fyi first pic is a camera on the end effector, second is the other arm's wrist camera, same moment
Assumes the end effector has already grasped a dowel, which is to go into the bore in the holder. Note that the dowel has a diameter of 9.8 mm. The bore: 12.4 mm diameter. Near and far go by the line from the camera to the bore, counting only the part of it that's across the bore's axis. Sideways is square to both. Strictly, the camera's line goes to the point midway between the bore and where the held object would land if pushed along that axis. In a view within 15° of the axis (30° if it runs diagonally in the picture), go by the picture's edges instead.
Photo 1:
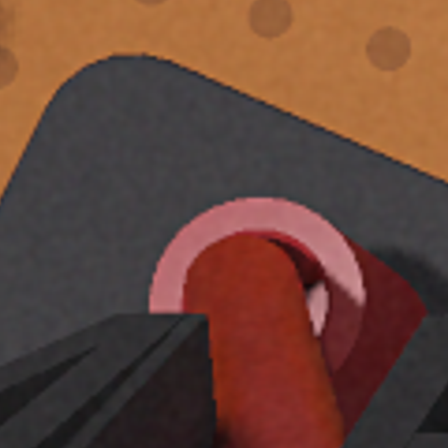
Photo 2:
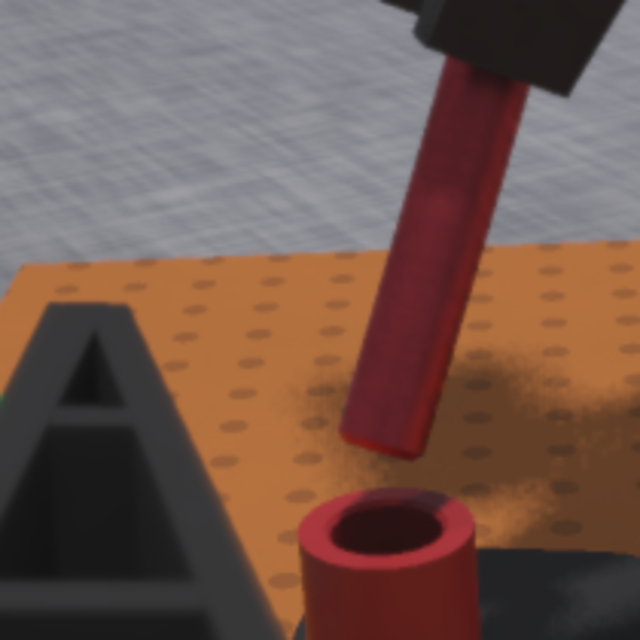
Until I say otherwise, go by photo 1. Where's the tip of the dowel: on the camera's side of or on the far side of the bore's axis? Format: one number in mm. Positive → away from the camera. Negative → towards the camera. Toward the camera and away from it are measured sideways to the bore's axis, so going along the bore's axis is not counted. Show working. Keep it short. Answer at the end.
Photo 1: tip at [241, 286], bore at [256, 302]
Photo 2: tip at [377, 452], bore at [386, 526]
Let g be the gap along the axis, d the offset away from photo 1's camera, and s the offset downward in photo 1
s ≈ -0.6 mm
In photo 1 it looks 1.8 mm out along the axis: 0.3 g + 0.95 d = 1.8
In photo 2 it looks 8.0 mm out along the axis: 0.89 g - 0.43 d - 0.14 s = 8.0
Solving: g = 8.5 mm, d = -0.8 mm
Answer: -0.8
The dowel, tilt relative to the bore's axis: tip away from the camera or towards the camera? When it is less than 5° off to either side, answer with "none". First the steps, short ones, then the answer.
Tip at [241, 286]
30 mm back along its center line: [265, 394]
If it were straight, that would be at [131, 225]
The difference has a component of 183.2 px towards the camera
At about 13.06 px/mm, that's 183.2 / 13.06 = 14.0 mm
Its rear end leans asin(14.0 / 30) = 28° that way, so its tip points away from the camera
Answer: Away
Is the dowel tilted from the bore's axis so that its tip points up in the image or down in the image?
Up
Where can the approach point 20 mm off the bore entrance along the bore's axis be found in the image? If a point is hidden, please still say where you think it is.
[191, 267]
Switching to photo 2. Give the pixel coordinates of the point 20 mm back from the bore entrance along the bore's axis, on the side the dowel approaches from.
[374, 357]
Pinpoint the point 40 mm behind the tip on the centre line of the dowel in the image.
[481, 96]
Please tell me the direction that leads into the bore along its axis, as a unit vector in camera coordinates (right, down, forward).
[0.05, 0.92, 0.39]
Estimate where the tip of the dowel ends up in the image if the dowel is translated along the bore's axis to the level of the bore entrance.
[382, 522]
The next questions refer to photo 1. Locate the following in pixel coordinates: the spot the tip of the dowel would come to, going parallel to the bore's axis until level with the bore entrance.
[267, 300]
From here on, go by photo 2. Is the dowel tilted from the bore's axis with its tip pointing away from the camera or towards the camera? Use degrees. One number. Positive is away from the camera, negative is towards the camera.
-24
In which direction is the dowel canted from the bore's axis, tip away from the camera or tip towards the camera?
Towards
